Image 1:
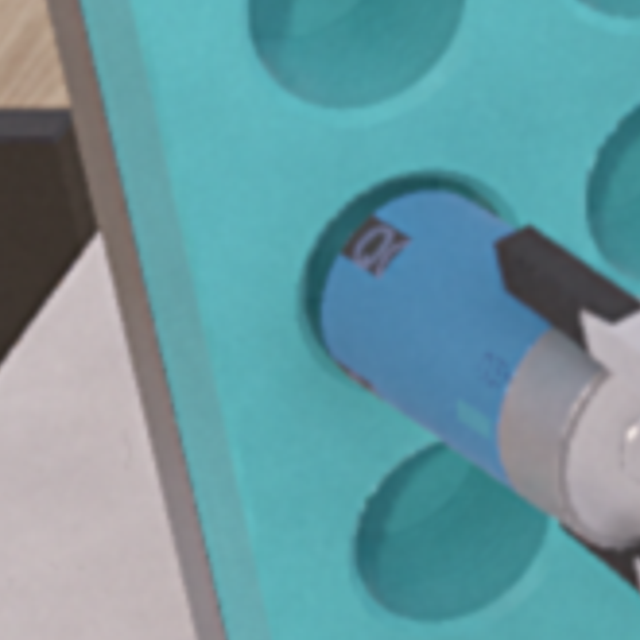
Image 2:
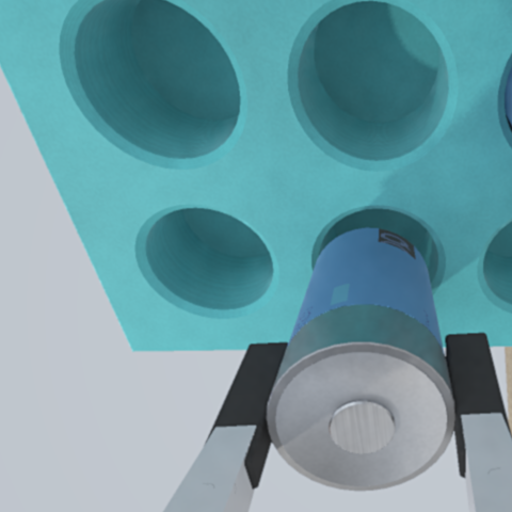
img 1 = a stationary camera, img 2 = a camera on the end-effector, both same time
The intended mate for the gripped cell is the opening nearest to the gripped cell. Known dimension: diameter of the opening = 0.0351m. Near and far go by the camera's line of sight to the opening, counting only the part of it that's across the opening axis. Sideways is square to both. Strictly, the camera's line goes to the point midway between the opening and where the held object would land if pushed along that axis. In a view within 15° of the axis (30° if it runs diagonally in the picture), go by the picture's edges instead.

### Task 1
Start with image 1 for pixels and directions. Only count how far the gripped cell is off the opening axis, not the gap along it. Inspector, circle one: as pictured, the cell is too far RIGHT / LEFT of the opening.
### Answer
Left
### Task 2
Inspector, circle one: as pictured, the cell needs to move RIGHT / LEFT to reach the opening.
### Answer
Right
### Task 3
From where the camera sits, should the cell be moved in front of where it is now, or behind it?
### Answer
behind
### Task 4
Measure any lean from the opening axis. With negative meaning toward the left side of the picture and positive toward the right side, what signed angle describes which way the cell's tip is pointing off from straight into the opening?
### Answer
-10.1°
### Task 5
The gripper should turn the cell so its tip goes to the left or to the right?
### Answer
So the tip goes to the right.
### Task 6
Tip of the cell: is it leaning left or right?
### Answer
Left.
